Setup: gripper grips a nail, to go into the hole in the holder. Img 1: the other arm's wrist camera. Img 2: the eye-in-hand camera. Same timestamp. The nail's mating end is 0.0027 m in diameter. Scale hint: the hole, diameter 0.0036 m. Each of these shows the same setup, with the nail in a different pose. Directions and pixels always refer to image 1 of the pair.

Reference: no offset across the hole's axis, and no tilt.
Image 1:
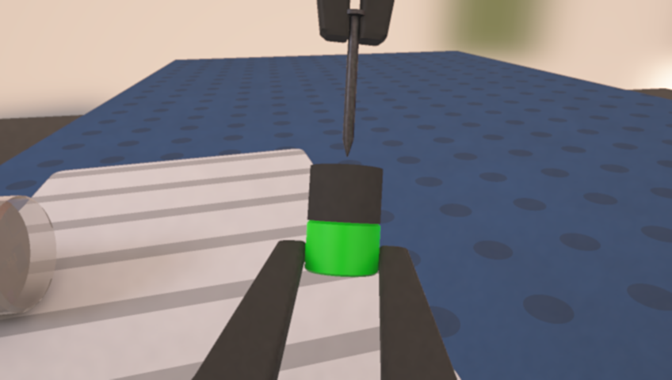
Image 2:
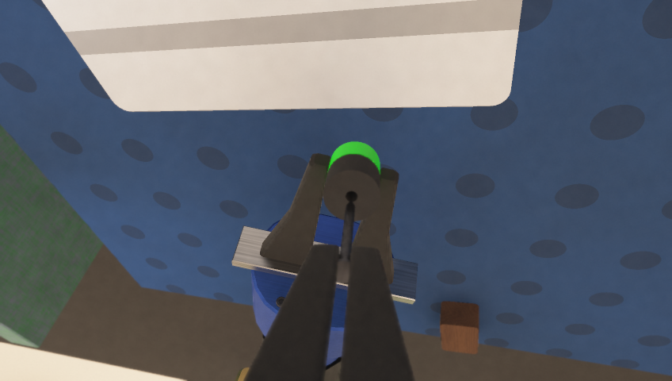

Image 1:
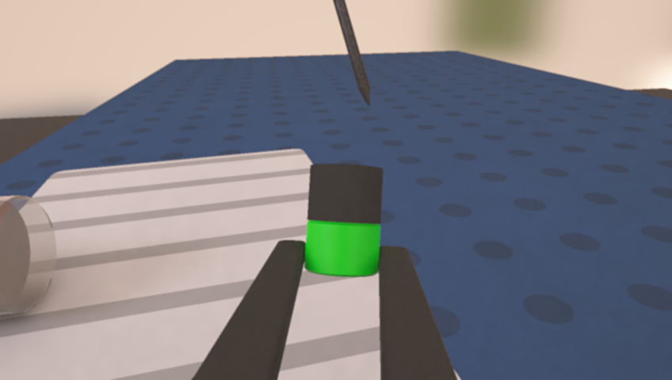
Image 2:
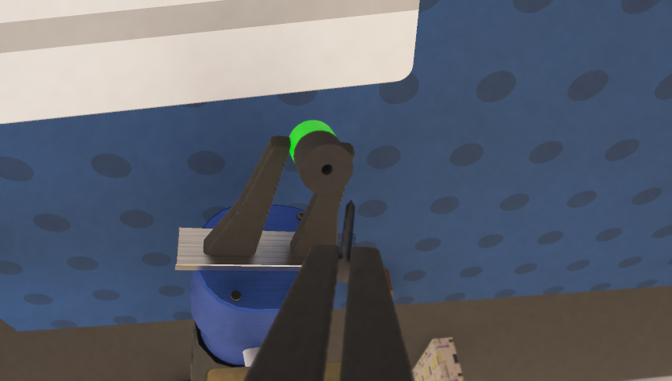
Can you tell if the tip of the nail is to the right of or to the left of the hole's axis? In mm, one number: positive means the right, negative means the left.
+4.4

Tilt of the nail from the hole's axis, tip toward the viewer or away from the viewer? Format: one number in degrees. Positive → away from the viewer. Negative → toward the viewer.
+3

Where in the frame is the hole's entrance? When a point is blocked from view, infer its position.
(346, 167)

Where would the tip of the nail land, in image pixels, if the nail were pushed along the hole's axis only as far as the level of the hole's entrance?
(366, 167)

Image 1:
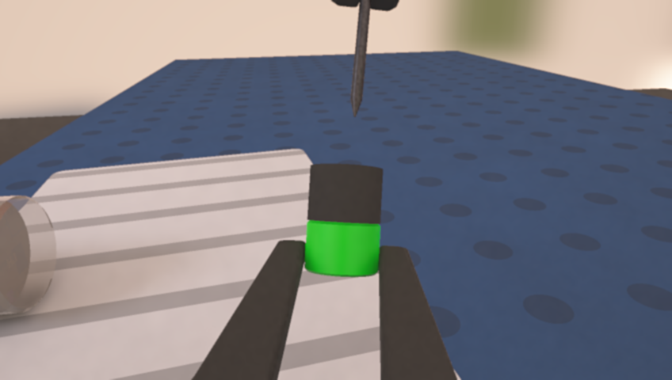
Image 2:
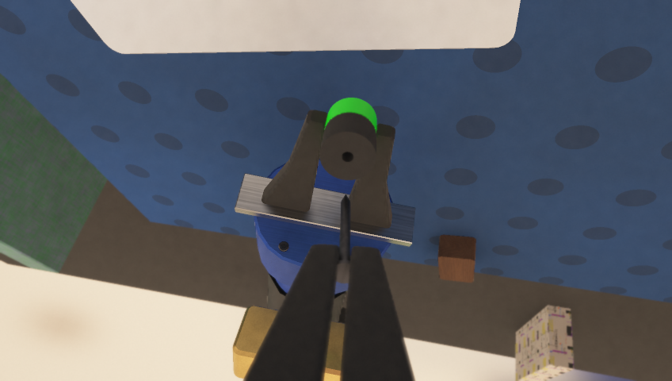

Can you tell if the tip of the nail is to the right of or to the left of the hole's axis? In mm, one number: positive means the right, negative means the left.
+1.2

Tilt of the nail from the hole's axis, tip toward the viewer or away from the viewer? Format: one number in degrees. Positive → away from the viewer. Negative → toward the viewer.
-6

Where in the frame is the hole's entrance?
(346, 167)

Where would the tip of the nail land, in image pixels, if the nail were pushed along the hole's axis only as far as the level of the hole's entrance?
(352, 165)

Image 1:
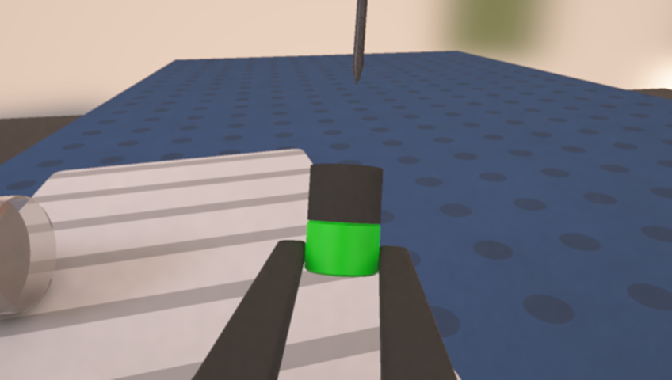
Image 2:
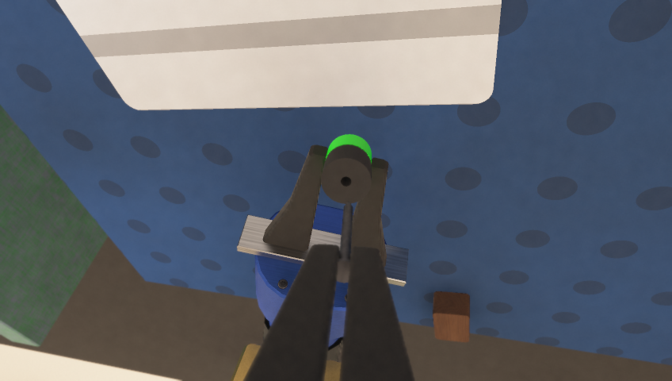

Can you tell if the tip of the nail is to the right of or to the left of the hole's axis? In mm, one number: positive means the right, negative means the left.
+1.3

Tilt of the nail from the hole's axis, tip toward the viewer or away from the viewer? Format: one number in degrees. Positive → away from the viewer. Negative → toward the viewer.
-1

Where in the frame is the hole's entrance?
(346, 167)

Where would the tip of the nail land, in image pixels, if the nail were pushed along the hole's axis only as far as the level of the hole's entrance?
(351, 169)

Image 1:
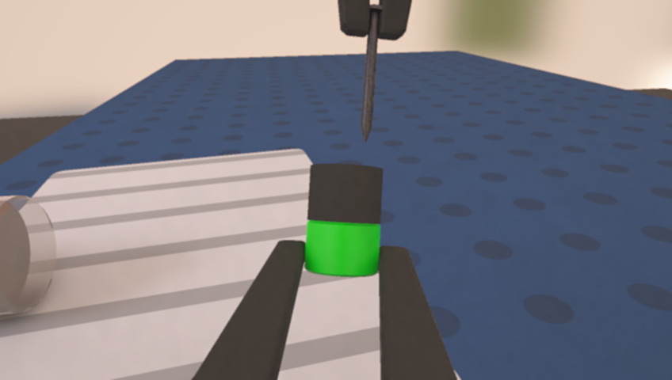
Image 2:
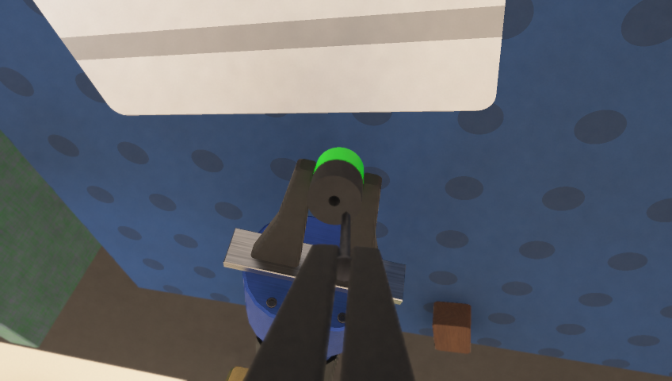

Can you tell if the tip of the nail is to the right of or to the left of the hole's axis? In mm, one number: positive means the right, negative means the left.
+4.0

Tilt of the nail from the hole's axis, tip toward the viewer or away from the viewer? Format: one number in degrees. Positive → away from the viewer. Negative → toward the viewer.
-8

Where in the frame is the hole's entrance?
(346, 167)

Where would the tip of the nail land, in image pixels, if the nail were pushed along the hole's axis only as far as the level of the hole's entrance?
(363, 168)
